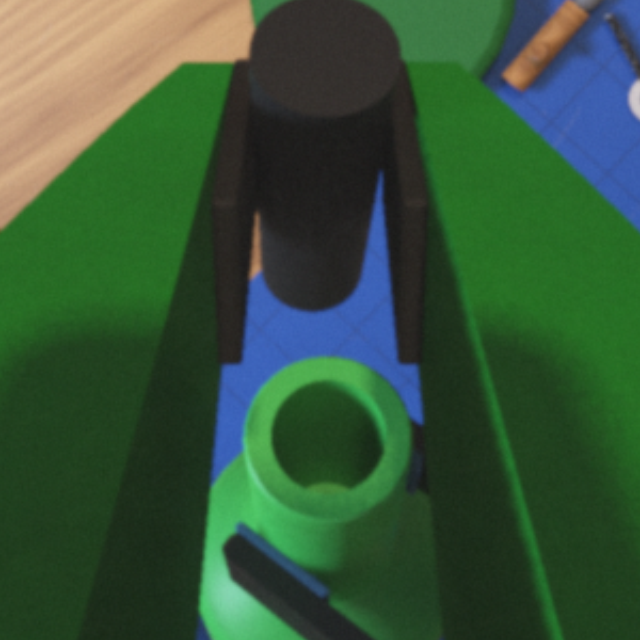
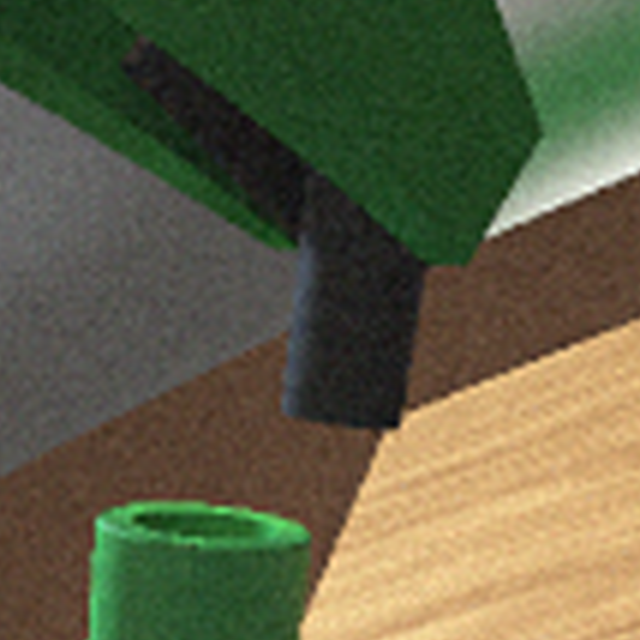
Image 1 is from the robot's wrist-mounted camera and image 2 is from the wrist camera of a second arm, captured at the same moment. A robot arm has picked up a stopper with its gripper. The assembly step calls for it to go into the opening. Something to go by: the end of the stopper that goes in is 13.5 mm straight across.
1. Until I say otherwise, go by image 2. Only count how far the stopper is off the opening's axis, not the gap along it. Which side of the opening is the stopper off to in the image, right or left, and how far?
Right, 12.5 mm
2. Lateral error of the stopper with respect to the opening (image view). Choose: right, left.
Right
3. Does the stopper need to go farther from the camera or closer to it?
Closer to the camera, by 13.5 mm.
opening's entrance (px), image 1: (328, 435)
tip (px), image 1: (311, 264)
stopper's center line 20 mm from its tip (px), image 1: (316, 184)
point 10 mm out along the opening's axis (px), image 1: (328, 407)
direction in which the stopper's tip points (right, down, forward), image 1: [-0.03, 0.55, 0.83]
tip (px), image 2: (341, 418)
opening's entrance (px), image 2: (205, 524)
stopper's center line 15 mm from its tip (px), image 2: (360, 276)
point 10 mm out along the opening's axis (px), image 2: (214, 420)
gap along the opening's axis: 10.1 mm
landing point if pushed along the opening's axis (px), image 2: (330, 513)
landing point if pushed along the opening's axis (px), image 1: (312, 298)
